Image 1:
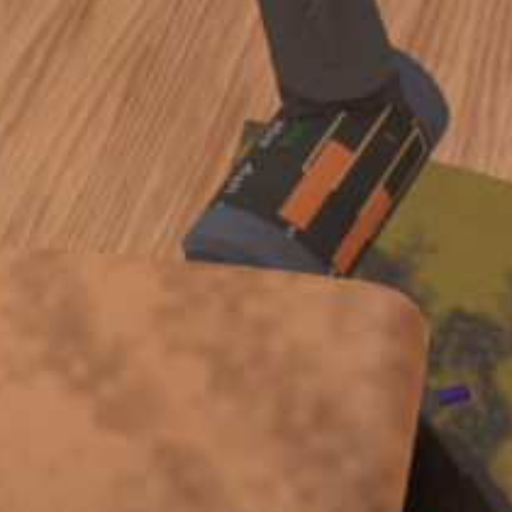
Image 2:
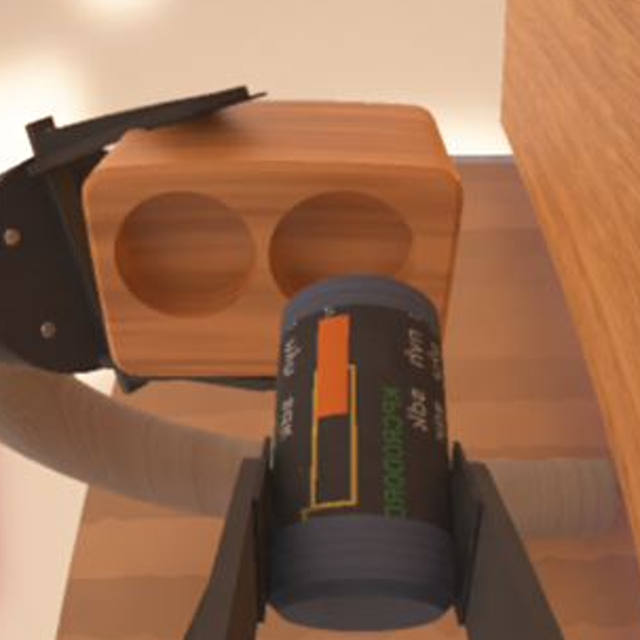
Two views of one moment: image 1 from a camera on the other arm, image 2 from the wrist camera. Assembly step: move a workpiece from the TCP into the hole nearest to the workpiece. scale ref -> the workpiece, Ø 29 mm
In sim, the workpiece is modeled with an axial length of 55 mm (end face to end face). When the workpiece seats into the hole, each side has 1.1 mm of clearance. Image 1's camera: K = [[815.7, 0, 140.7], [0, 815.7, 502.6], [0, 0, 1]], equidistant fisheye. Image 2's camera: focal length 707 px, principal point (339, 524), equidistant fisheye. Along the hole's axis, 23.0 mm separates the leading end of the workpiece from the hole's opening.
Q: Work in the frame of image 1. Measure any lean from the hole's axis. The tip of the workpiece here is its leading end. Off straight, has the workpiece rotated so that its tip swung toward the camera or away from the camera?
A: Away from the camera
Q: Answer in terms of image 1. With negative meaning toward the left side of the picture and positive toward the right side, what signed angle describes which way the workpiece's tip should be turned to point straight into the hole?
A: +21°
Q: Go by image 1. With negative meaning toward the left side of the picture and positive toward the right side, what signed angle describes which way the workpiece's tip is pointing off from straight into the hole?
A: -21°
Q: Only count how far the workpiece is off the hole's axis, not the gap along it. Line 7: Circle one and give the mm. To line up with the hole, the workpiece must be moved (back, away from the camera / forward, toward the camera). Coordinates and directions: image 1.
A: Forward, toward the camera, 3 mm
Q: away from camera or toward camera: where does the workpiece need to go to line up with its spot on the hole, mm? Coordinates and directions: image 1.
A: toward camera, 3 mm
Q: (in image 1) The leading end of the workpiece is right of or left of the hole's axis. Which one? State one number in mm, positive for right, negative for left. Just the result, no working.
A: 1
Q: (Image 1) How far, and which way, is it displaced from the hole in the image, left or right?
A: 1 mm right
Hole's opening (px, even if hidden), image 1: (211, 408)
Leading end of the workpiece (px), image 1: (243, 294)
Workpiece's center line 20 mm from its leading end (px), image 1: (300, 210)
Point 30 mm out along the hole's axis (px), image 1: (246, 251)
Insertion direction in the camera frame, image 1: [-0.23, 0.96, -0.14]
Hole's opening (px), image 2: (342, 258)
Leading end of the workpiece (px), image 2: (359, 316)
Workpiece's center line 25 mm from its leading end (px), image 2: (360, 437)
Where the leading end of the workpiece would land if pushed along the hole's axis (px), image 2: (358, 259)
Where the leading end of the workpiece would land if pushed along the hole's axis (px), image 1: (216, 415)
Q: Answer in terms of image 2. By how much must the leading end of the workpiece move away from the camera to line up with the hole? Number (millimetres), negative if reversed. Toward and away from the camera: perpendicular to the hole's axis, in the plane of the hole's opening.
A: 0
